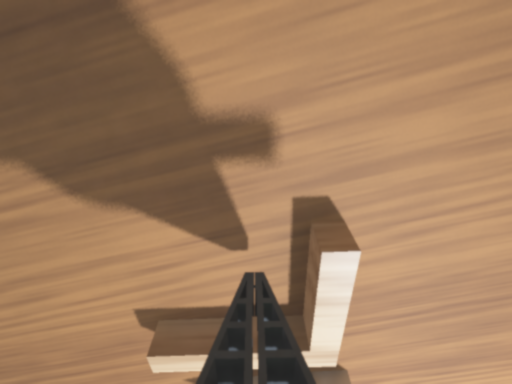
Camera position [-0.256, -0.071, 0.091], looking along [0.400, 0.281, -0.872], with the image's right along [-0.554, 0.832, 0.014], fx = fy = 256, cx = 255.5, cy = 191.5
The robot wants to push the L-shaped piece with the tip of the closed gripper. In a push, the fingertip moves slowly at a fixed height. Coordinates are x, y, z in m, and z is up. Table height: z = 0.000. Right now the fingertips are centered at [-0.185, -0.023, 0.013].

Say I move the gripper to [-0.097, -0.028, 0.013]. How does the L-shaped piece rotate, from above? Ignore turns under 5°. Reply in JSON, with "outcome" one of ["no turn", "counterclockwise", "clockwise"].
{"outcome": "counterclockwise"}

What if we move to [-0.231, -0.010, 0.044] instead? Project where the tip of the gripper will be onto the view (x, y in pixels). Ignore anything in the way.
[393, 283]

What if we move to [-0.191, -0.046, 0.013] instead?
[214, 245]
